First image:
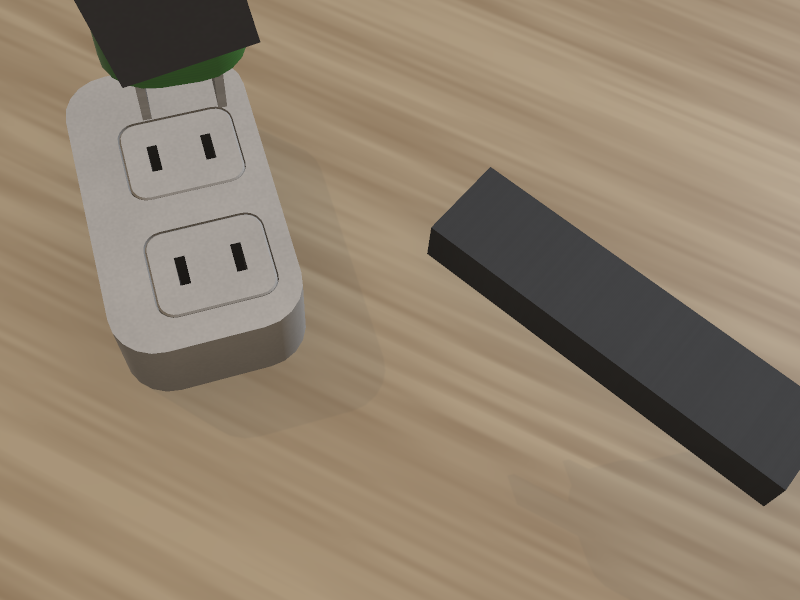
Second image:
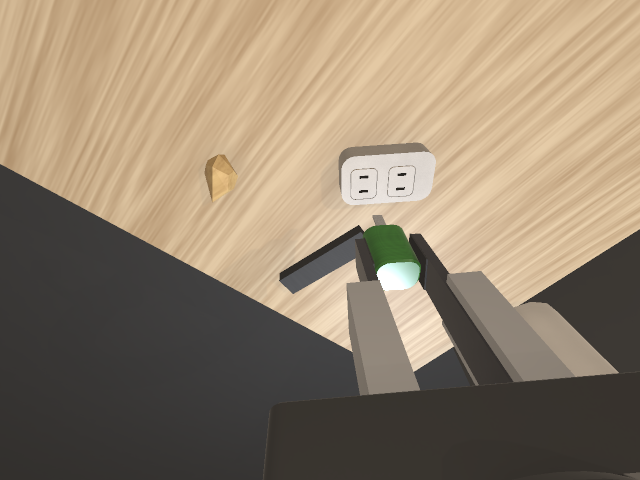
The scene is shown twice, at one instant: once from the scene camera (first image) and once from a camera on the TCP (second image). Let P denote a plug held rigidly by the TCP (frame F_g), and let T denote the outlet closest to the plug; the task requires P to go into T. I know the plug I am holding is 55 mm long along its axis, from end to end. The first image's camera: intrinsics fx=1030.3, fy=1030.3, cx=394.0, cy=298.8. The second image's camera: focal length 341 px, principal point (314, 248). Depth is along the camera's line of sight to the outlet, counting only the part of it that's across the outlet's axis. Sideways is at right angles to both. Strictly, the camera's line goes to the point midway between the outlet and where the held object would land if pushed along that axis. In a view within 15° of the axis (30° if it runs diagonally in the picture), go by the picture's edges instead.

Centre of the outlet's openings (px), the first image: (210, 263)
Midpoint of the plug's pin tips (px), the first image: (182, 100)
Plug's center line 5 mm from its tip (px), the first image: (179, 80)
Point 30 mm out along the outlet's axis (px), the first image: (193, 190)
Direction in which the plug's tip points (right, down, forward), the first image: [-0.06, 0.48, 0.88]
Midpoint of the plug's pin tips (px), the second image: (376, 223)
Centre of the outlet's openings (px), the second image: (363, 184)
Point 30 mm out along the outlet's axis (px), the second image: (370, 201)
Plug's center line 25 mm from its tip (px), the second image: (384, 245)
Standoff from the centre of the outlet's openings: 59 mm
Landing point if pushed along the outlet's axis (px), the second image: (362, 186)
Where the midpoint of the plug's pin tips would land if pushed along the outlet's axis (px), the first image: (219, 266)
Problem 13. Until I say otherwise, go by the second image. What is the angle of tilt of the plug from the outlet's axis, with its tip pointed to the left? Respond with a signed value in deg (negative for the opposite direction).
1.1
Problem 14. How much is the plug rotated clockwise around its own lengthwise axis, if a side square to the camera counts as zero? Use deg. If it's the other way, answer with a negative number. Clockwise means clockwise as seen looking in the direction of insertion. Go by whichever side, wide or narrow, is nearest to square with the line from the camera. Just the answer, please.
23.7
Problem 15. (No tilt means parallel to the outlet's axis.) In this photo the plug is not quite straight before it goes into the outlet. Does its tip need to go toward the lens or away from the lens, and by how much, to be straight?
Away from the lens, 1.8°
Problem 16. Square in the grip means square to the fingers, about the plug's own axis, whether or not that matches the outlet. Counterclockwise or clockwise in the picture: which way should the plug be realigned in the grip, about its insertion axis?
counterclockwise
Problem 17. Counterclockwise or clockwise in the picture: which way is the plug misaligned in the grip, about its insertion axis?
clockwise
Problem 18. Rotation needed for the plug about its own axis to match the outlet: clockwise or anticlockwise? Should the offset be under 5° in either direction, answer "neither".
neither
